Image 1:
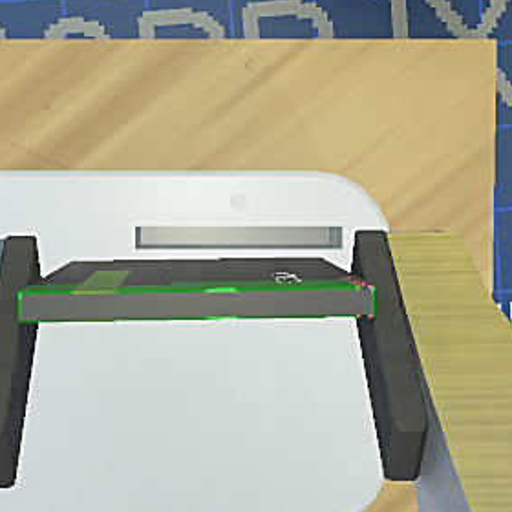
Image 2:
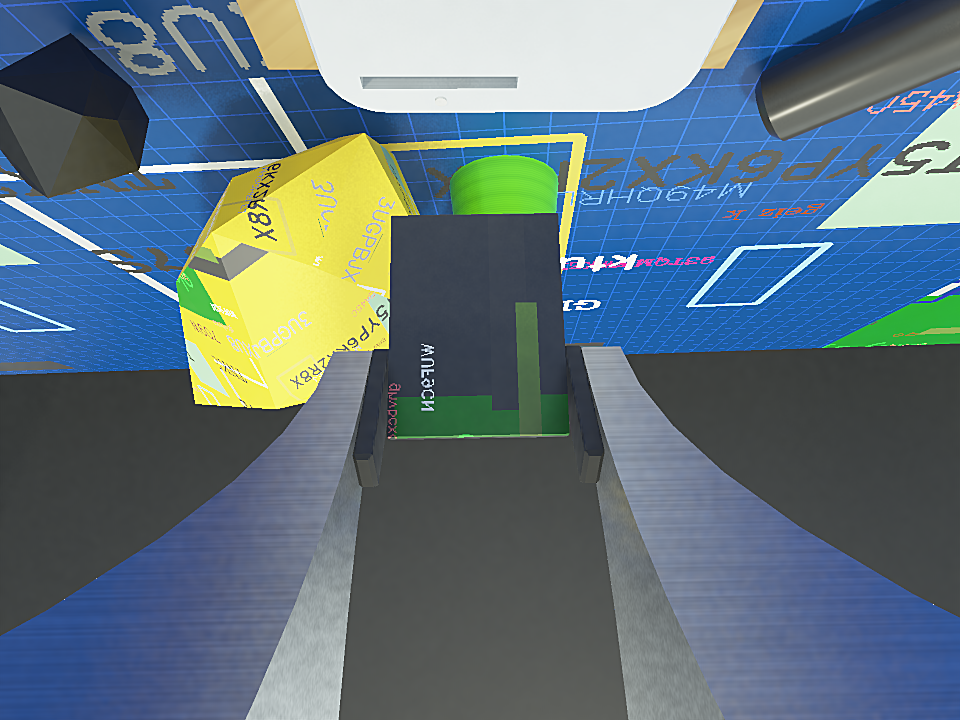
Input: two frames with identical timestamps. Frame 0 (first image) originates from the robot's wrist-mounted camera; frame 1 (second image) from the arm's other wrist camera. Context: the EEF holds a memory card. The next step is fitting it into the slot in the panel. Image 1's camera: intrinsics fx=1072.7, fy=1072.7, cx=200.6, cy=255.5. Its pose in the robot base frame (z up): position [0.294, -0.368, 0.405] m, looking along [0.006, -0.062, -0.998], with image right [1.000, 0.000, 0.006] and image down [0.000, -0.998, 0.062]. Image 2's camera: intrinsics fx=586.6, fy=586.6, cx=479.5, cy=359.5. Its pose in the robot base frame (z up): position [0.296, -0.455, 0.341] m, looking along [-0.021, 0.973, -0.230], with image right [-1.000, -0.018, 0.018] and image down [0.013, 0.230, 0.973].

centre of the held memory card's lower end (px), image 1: (196, 269)
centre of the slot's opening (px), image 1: (239, 237)
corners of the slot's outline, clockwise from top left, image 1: (135, 226), (342, 226), (342, 249), (135, 249)
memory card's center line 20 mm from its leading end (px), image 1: (196, 288)
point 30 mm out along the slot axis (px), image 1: (252, 252)
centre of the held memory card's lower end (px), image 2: (474, 216)
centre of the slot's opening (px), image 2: (439, 82)
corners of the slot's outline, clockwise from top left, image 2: (359, 76), (518, 76), (517, 88), (362, 89)
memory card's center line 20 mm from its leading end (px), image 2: (477, 350)
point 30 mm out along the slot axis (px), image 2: (440, 260)
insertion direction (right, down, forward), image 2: [-0.02, -0.97, 0.23]
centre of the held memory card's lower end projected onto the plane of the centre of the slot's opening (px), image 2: (472, 73)
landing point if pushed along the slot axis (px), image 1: (195, 254)
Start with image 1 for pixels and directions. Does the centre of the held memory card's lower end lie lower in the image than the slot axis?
yes
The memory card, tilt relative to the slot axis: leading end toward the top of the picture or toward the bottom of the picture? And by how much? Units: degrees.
0°
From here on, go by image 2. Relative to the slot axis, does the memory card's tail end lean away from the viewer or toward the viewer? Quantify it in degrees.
0°
